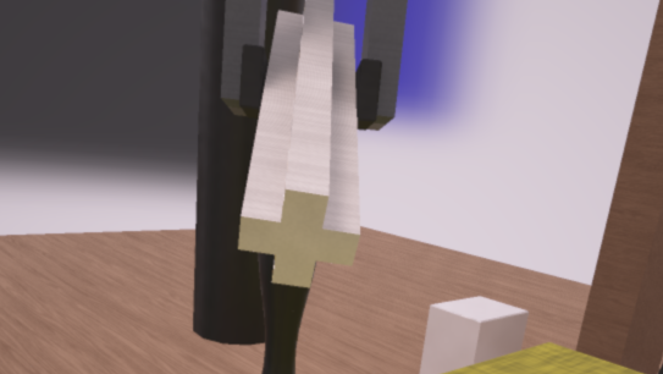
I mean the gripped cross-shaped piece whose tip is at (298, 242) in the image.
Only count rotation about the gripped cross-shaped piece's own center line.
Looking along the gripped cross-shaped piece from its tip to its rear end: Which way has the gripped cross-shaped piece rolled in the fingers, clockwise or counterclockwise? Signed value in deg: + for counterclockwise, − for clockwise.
-4
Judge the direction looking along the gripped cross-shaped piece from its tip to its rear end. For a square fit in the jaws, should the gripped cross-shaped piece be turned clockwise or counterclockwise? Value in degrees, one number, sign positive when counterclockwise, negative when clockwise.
4
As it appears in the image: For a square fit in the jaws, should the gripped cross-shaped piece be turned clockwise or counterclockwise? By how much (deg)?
counterclockwise, 4°
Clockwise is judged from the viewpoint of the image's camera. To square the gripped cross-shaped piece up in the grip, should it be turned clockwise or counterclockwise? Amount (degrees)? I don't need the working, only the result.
counterclockwise, 4°
